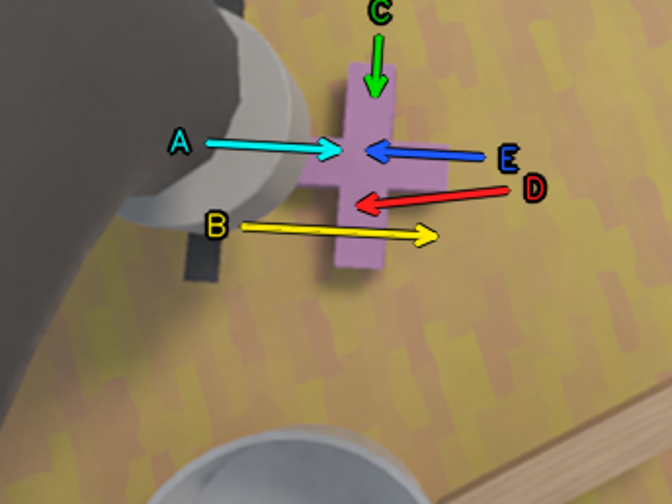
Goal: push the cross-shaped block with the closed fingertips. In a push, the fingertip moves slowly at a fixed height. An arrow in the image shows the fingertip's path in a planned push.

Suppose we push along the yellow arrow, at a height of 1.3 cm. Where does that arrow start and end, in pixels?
From (243, 226) to (433, 236)

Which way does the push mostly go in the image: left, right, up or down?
right

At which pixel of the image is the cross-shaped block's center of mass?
(367, 166)

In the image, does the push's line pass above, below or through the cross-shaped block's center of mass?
Below it

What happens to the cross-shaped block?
It slides, and turns counterclockwise by about 50° (seen from above).
